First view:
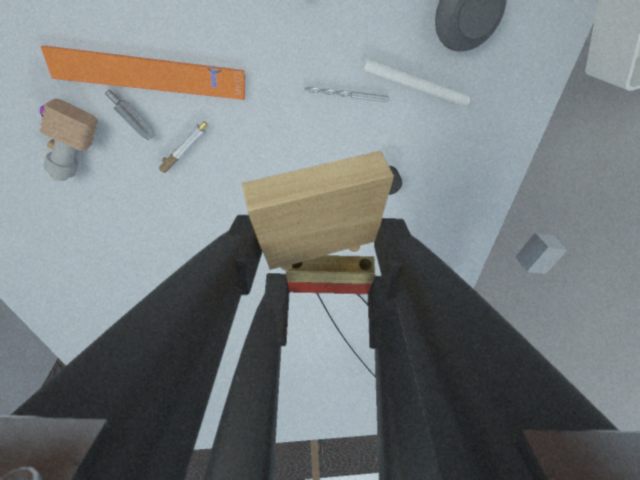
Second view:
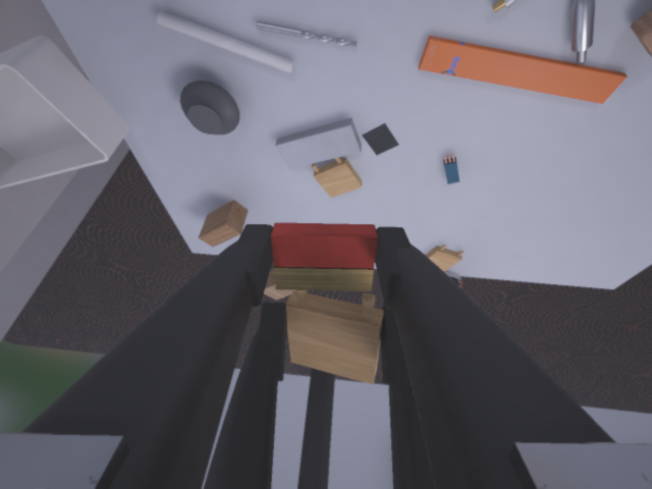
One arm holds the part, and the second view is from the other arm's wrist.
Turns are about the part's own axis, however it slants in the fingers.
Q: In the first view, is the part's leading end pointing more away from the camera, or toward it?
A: away
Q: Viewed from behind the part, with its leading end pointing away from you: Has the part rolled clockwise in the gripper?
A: no
